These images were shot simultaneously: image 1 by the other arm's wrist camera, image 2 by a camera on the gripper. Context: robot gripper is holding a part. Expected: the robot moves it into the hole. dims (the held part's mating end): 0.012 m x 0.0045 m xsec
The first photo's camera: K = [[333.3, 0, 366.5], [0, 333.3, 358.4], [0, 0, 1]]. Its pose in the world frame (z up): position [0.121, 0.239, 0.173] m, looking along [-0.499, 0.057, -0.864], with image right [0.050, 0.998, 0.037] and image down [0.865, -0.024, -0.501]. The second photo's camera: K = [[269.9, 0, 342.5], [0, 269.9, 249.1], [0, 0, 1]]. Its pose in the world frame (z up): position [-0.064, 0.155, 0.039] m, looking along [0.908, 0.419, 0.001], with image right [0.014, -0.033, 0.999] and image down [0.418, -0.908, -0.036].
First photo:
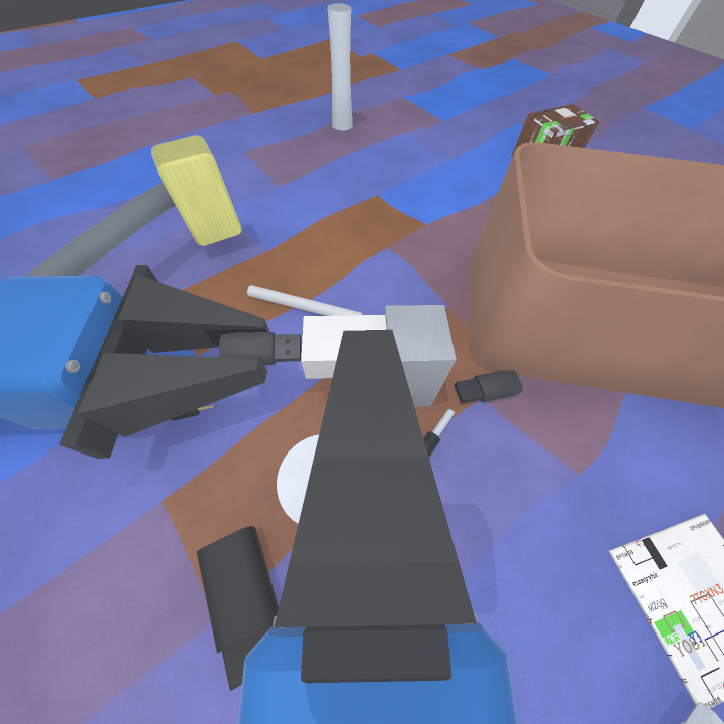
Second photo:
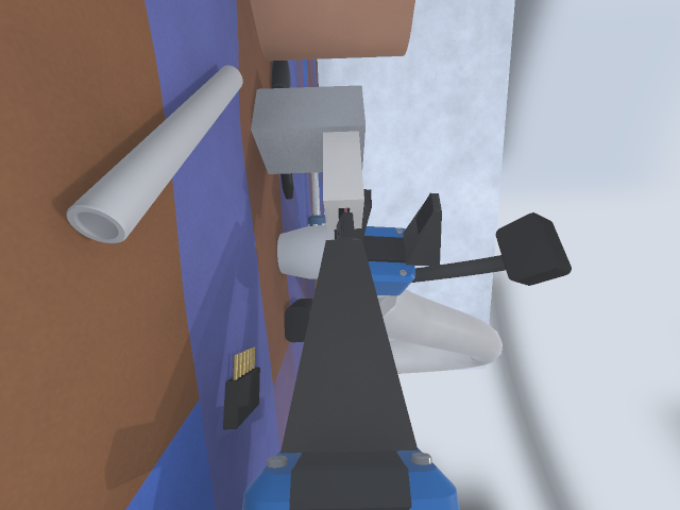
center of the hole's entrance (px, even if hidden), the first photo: (304, 347)
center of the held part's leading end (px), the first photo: (300, 347)
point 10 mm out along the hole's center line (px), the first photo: (282, 348)
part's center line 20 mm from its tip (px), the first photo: (256, 348)
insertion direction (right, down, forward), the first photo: [1.00, -0.02, 0.06]
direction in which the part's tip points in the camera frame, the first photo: [0.99, -0.03, 0.10]
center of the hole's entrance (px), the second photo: (344, 215)
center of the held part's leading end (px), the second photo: (344, 219)
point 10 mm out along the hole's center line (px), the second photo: (344, 235)
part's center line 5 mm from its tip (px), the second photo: (345, 229)
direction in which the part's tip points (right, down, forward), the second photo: [-0.06, -0.92, 0.39]
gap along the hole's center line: 2 mm
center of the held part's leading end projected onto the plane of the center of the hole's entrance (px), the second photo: (344, 215)
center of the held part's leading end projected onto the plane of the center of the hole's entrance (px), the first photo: (304, 347)

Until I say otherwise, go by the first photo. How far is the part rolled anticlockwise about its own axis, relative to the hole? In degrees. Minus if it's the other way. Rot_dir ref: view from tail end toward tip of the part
-16

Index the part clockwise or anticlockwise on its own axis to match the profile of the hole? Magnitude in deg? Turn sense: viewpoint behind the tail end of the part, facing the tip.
16° anticlockwise

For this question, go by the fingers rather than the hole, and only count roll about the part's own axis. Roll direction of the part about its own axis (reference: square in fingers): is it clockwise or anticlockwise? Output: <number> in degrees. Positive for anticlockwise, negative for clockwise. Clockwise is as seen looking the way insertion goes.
-16

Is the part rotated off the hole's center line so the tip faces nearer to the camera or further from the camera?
further

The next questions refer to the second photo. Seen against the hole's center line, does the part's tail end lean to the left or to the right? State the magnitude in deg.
2° right
